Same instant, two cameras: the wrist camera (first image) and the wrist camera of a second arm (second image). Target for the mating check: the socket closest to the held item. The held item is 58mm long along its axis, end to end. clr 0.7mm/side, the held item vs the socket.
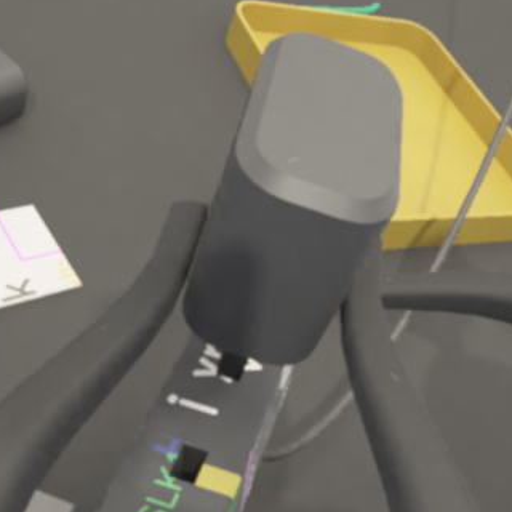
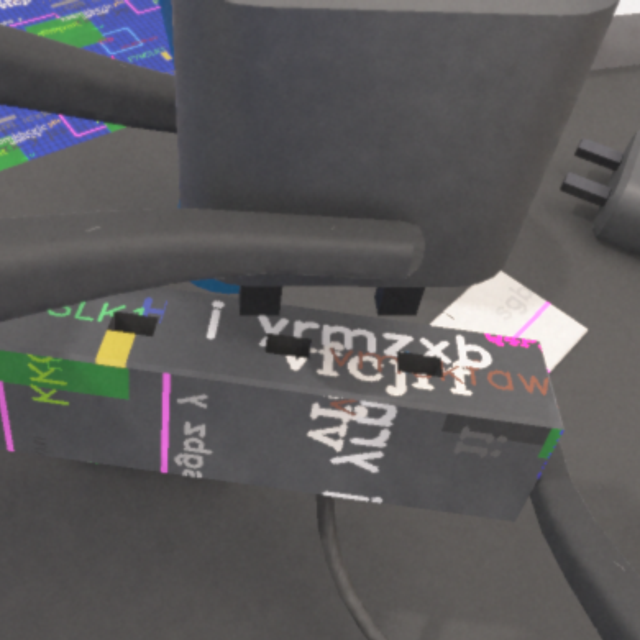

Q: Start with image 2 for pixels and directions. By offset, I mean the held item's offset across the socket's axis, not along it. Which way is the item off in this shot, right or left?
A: It's off to the left.

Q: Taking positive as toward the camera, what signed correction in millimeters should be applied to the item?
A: +0.8 mm

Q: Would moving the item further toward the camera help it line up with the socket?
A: Yes

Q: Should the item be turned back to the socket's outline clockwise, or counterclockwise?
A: clockwise

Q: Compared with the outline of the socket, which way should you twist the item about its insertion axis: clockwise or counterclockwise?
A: Twist it clockwise.

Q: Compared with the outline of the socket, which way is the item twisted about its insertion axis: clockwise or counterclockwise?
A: It's twisted counterclockwise.

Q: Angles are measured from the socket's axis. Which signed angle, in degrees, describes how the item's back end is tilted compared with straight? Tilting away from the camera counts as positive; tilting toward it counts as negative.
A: -12°

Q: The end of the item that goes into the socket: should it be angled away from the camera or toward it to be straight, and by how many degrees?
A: Toward the camera, 12°

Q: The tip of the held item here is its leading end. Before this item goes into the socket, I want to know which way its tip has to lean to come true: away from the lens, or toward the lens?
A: Toward the lens
